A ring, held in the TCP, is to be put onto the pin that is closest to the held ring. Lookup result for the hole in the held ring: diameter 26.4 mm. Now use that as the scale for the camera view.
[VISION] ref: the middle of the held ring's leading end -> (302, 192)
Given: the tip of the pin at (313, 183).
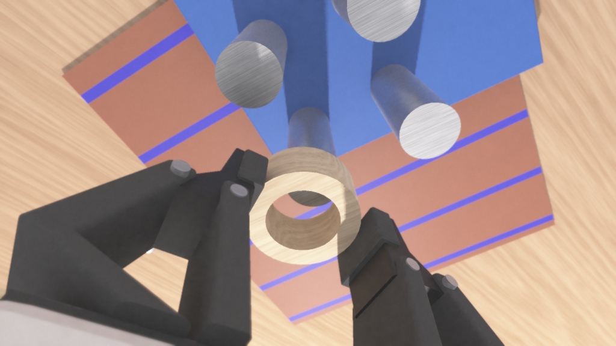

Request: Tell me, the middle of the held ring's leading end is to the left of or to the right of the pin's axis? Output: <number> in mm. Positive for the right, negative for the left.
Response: -4.6

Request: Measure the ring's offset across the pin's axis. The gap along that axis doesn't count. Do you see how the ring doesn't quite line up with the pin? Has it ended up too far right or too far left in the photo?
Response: It's ended up too far left.

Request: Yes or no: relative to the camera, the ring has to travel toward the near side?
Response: Yes

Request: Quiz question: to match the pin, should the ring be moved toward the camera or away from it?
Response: Toward it

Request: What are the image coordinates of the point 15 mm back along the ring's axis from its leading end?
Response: (303, 215)

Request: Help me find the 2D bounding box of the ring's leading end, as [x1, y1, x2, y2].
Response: [251, 146, 353, 232]

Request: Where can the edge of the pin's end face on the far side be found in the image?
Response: (314, 206)

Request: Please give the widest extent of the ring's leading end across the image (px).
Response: 103 px

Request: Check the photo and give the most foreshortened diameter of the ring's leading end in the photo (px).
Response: 85 px

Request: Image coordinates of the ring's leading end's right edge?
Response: (353, 190)

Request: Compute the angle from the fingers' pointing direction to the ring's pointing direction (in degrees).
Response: 0°

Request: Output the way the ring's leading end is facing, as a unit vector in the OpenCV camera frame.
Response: [-0.03, -0.50, 0.86]

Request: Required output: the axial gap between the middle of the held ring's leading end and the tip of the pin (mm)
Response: 4.4 mm

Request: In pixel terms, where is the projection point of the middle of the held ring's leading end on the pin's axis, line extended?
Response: (313, 189)

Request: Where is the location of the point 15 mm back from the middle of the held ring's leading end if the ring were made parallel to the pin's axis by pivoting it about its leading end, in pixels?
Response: (303, 215)

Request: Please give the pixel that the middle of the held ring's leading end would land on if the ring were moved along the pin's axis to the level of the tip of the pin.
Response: (302, 186)
